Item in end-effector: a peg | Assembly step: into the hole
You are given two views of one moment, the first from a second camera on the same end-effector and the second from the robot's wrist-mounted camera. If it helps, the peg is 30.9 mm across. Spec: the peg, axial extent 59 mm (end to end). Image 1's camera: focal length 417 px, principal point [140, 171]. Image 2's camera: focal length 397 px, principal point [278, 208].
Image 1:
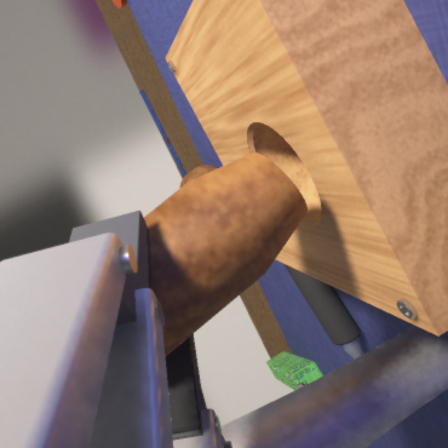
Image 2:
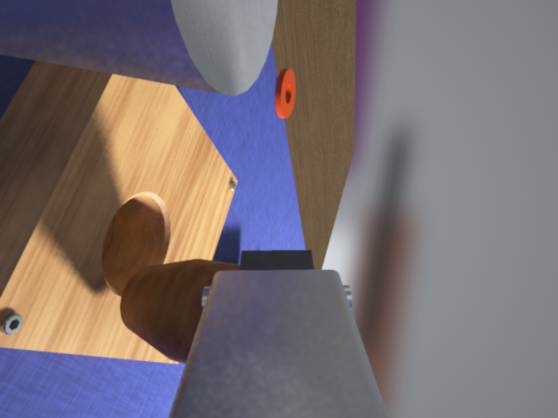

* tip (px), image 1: [277, 183]
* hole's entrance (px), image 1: [280, 174]
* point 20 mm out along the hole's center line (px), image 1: [225, 205]
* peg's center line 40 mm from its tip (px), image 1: [162, 278]
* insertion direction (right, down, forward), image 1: [0.87, -0.48, 0.08]
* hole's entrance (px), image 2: [140, 244]
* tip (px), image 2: [145, 298]
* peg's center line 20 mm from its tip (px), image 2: [195, 309]
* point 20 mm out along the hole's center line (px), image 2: [191, 255]
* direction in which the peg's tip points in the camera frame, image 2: [-0.90, -0.07, 0.43]
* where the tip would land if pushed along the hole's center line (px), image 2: [124, 293]
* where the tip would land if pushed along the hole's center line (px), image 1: [304, 168]
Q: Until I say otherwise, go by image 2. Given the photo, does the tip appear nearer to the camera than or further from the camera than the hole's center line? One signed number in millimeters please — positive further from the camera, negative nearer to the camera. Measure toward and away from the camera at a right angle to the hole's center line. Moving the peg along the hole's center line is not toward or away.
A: -0.6
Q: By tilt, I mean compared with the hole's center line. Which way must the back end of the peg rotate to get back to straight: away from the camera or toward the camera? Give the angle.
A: Away from the camera, 9.7°
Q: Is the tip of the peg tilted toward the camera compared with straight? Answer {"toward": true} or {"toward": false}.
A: {"toward": false}
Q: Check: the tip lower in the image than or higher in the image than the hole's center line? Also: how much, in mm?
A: lower, 17.0 mm
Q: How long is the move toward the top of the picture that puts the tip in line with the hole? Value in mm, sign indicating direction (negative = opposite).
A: +17.0
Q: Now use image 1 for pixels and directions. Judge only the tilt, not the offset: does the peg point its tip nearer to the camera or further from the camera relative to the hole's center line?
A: nearer
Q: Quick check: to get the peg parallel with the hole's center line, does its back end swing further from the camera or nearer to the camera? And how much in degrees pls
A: nearer, 3.1°
